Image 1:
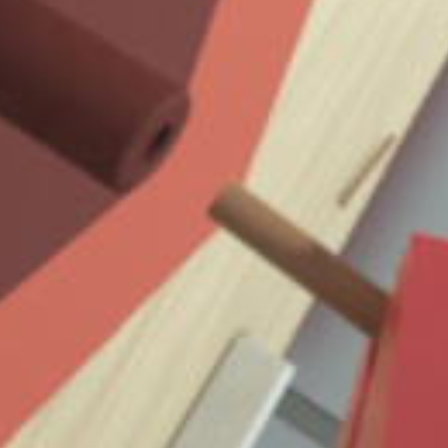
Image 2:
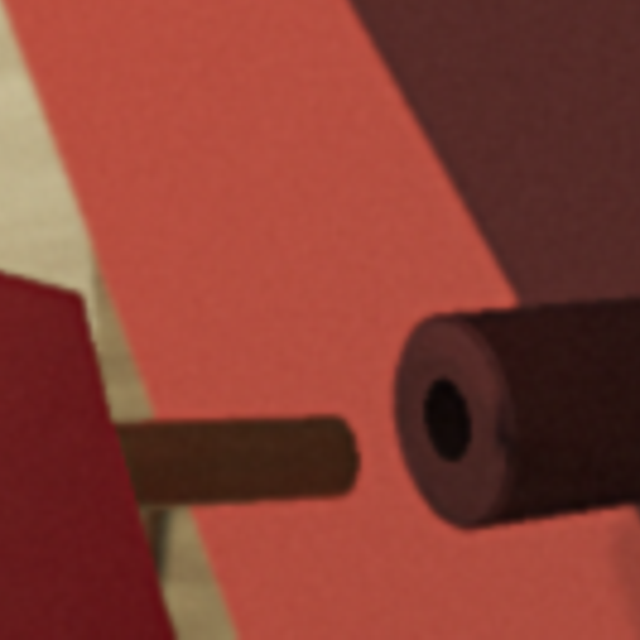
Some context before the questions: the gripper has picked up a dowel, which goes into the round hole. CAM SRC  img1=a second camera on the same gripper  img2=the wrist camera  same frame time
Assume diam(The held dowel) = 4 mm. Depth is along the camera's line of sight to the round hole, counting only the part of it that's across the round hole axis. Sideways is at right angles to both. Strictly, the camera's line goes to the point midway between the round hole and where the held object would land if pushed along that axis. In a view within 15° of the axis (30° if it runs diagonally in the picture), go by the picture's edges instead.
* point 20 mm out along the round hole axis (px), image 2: (139, 456)
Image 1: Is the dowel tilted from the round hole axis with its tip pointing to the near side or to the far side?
near side
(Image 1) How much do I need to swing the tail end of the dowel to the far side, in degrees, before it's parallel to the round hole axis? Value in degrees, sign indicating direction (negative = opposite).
-4
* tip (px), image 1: (219, 197)
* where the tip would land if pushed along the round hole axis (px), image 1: (148, 151)
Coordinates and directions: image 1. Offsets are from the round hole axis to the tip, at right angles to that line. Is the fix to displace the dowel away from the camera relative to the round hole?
Yes
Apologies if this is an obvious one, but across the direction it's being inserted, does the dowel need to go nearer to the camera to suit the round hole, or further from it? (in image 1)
further
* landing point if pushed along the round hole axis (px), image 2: (459, 440)
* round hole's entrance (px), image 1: (157, 143)
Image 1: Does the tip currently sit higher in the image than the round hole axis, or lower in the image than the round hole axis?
lower
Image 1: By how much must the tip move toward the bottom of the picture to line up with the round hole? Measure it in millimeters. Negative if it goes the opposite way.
-1
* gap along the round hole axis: 8 mm
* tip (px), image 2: (336, 456)
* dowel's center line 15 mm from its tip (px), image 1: (349, 293)
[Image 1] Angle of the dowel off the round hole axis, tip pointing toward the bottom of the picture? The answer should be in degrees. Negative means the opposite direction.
-4
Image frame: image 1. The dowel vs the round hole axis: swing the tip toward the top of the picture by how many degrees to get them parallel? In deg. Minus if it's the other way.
-4
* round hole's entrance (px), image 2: (447, 420)
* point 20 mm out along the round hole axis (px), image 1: (330, 253)
